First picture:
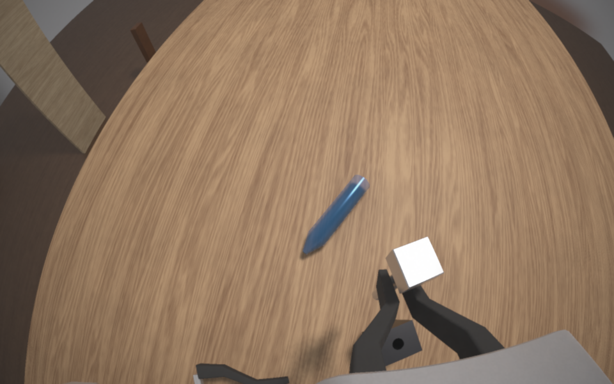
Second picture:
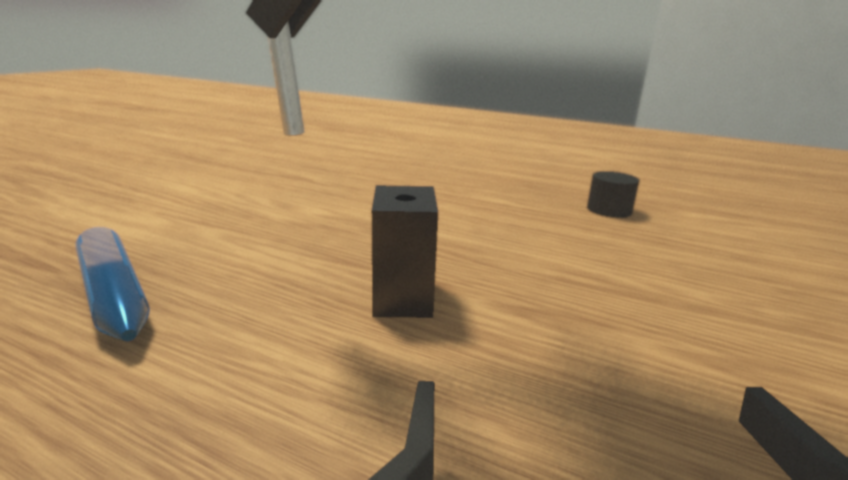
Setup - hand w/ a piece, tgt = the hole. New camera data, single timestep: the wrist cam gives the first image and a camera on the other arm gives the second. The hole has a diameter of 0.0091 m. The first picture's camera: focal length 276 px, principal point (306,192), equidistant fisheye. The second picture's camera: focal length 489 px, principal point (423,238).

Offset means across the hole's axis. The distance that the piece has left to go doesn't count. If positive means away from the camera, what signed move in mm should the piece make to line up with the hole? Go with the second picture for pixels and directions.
+5.1 mm

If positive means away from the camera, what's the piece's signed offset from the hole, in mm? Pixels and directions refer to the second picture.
-5.1 mm

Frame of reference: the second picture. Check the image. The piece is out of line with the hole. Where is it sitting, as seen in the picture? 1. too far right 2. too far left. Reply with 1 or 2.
2

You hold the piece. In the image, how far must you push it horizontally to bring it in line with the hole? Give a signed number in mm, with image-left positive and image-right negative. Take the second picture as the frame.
-44.0 mm

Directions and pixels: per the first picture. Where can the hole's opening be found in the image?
(398,344)

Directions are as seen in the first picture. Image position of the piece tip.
(377,294)

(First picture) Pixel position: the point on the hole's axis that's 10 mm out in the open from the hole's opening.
(402,345)

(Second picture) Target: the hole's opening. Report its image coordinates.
(405,197)

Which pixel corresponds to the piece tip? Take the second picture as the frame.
(294,134)

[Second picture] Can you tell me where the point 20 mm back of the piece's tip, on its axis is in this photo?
(285,80)

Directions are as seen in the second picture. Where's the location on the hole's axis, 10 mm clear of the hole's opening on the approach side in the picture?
(405,175)

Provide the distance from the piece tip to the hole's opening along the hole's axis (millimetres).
28.0

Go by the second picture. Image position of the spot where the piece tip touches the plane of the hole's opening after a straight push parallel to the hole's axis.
(299,203)

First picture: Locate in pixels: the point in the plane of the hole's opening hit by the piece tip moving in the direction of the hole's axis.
(369,297)
